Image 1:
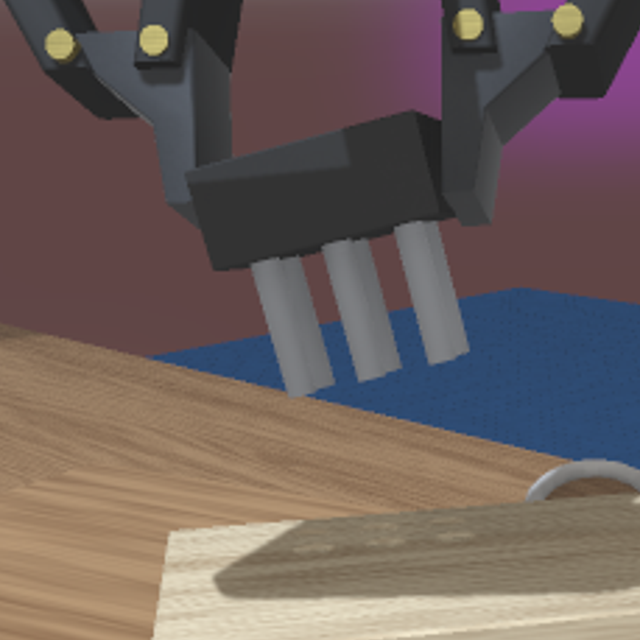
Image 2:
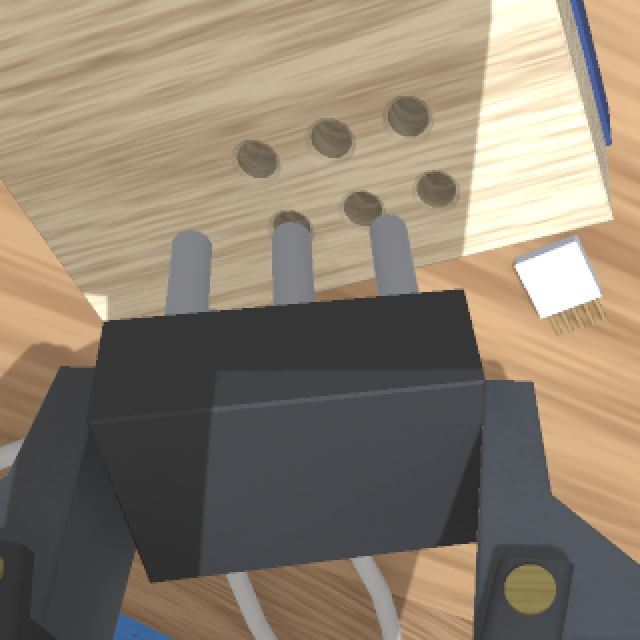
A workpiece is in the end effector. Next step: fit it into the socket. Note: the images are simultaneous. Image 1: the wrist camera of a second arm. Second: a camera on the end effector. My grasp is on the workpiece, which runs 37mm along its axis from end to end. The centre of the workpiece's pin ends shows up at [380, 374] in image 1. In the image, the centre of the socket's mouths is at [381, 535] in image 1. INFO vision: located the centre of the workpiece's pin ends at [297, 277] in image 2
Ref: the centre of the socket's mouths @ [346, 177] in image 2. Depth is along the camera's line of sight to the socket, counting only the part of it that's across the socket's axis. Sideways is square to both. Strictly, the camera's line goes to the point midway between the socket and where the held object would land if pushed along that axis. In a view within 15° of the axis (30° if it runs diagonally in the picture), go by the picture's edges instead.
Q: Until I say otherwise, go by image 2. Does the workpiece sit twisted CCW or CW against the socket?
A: It sits twisted 18° CW.
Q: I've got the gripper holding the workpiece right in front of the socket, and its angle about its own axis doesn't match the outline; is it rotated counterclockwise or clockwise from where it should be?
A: It's rotated 18° clockwise from where it should be.
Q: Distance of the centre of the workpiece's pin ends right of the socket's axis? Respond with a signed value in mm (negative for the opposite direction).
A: -2.4
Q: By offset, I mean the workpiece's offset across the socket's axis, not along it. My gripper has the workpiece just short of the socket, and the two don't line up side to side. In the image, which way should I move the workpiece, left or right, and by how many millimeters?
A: Right, 2.4 mm
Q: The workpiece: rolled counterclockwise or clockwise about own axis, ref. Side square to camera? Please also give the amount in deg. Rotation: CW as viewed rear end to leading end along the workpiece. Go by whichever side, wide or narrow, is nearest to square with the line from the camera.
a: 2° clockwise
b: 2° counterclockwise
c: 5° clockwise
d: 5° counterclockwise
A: d
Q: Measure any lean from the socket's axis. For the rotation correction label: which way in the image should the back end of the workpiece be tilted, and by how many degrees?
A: Left, 12°
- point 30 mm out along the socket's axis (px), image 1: [366, 358]
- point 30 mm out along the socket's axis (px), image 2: [312, 295]
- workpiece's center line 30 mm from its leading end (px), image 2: [305, 443]
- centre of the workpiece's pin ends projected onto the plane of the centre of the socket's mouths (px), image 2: [331, 172]
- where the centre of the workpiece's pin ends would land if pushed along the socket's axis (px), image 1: [393, 536]
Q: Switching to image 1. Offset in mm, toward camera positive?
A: 1.3 mm
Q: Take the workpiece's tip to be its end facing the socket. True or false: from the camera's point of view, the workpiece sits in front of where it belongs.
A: True
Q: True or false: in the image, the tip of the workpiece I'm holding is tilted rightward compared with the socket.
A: True
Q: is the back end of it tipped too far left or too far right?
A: left
